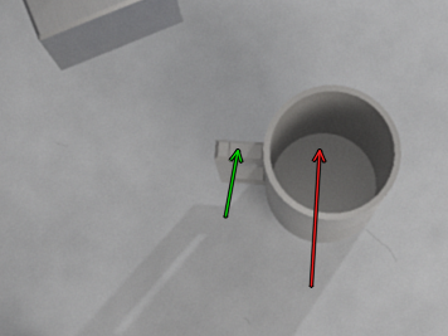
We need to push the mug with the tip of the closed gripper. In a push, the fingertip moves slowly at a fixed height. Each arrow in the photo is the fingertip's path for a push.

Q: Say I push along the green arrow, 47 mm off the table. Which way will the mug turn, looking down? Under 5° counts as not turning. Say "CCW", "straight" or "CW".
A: CW
